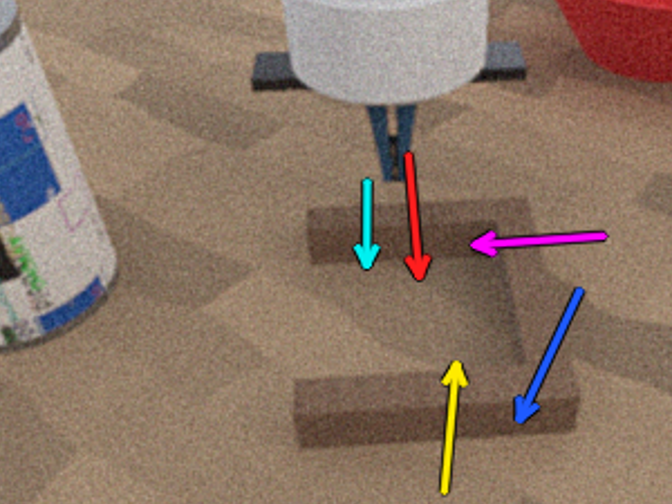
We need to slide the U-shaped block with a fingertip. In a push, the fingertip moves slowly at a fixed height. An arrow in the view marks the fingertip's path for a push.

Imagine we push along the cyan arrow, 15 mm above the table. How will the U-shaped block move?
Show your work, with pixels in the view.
The push goes from (367, 181) to (366, 265).
In the view, it goes mostly down.
The center of mass is at (457, 306). Projected to the push's height, it's at (457, 297).
The push's line passes left of the center of mass.
Pushing down, left of the center of mass, turns it counterclockwise.
Answer: It slides, and turns counterclockwise by about 15° (seen from above).
